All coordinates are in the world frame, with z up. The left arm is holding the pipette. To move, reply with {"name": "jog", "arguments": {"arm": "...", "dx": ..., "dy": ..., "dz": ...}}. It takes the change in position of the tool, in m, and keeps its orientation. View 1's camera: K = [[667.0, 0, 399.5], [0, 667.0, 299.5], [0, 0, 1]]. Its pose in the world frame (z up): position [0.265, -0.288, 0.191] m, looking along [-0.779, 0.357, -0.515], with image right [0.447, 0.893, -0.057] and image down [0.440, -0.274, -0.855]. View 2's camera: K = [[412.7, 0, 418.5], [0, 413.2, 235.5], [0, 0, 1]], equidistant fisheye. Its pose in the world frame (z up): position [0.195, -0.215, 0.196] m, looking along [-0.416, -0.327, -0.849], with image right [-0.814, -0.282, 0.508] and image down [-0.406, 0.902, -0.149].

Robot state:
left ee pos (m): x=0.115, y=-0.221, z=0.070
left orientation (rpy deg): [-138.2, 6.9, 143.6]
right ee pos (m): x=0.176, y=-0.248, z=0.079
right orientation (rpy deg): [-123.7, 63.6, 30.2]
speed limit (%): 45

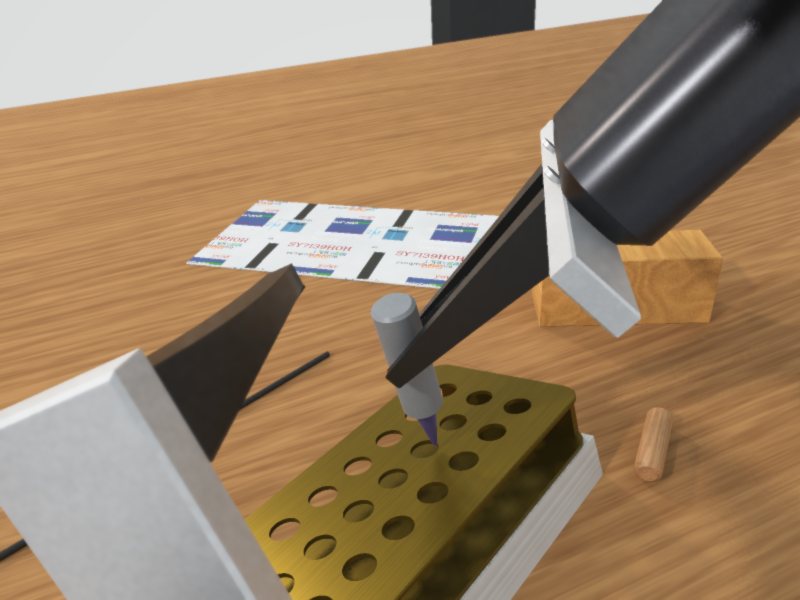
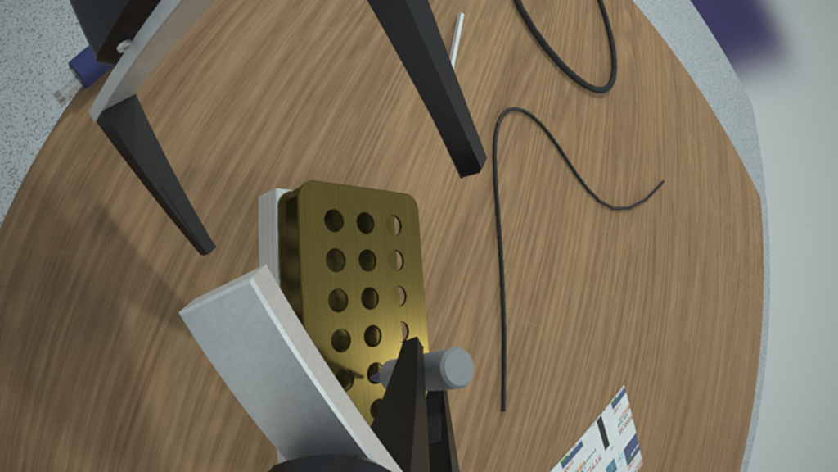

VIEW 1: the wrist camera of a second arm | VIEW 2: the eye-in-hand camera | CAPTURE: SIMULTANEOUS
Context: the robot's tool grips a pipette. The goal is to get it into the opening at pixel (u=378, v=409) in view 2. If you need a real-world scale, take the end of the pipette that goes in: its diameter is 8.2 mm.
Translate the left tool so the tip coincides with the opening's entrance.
{"name": "jog", "arguments": {"arm": "left", "dx": -0.010, "dy": 0.013, "dz": -0.004}}

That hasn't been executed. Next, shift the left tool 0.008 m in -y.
{"name": "jog", "arguments": {"arm": "left", "dx": 0.000, "dy": -0.008, "dz": 0.000}}
